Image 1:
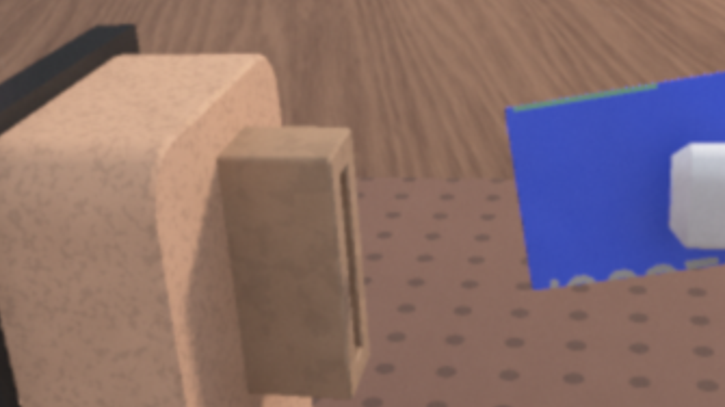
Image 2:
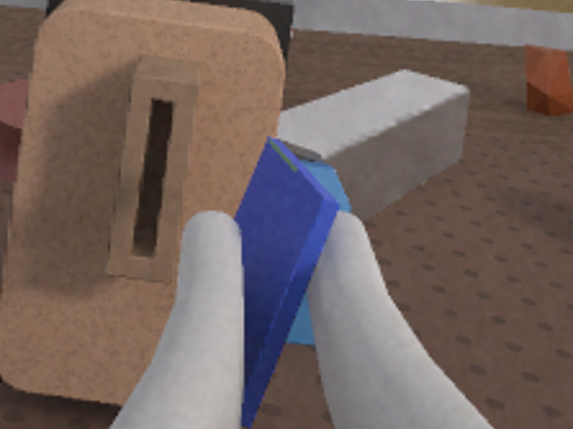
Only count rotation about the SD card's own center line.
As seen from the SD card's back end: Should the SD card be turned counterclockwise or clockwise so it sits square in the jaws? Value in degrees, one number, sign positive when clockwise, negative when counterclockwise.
-24
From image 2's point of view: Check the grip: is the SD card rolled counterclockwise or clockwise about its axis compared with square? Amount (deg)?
24° clockwise
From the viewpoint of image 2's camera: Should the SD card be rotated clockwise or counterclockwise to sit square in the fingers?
Counterclockwise
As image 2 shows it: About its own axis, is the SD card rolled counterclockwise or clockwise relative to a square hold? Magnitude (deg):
24° clockwise
